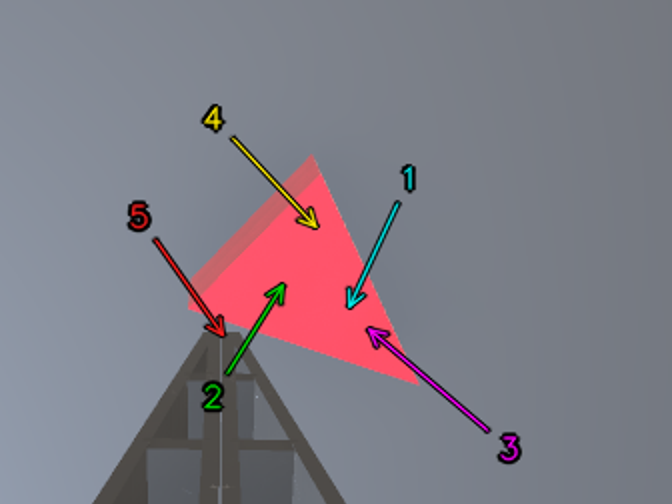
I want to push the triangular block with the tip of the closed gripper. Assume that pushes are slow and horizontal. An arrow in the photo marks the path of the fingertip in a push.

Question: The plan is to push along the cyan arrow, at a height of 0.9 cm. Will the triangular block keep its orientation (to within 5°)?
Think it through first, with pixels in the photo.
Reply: The push goes from [397, 203] to [349, 306].
In the photo, it goes mostly down.
The center of mass is at [306, 277].
The push's line passes right of the center of mass.
Pushing down, right of the center of mass, turns it clockwise.
Answer: No
